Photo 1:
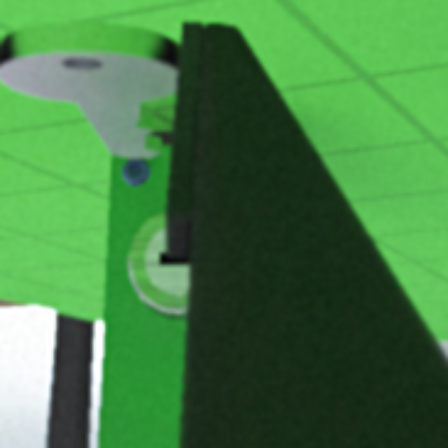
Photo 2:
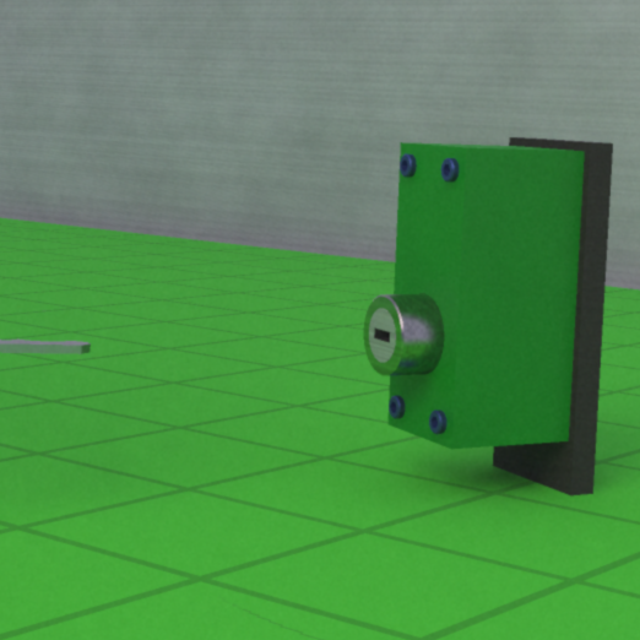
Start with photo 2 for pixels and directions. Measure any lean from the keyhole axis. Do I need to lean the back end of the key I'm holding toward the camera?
No.
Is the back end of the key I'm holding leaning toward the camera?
Yes.
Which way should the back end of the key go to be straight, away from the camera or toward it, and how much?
Away from the camera, 3 degrees.
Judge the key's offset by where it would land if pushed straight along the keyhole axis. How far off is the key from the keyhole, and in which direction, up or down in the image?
0.6 mm down
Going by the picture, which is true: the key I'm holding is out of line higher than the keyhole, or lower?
lower
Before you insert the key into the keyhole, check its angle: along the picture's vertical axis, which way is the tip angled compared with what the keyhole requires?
Down
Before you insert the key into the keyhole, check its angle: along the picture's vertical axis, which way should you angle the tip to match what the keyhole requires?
Up
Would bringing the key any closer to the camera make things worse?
Yes
